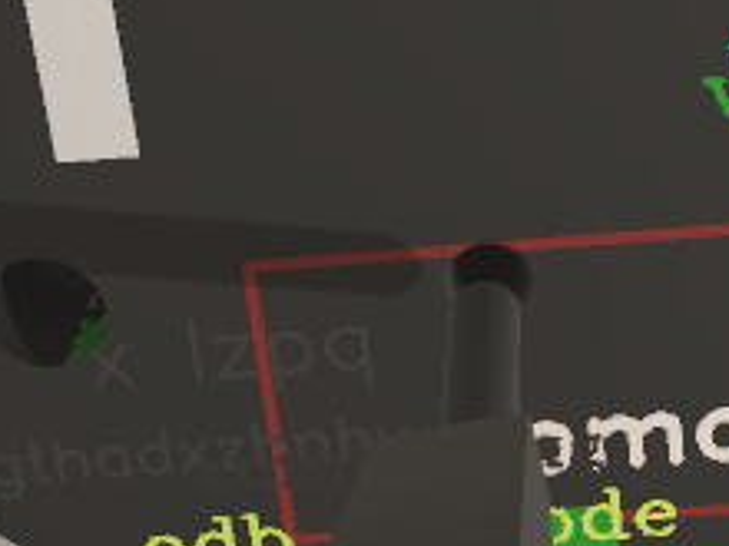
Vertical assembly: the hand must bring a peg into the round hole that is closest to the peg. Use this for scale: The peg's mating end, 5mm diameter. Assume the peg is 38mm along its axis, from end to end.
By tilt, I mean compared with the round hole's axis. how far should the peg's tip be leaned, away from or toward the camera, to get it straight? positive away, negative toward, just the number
+4.4°
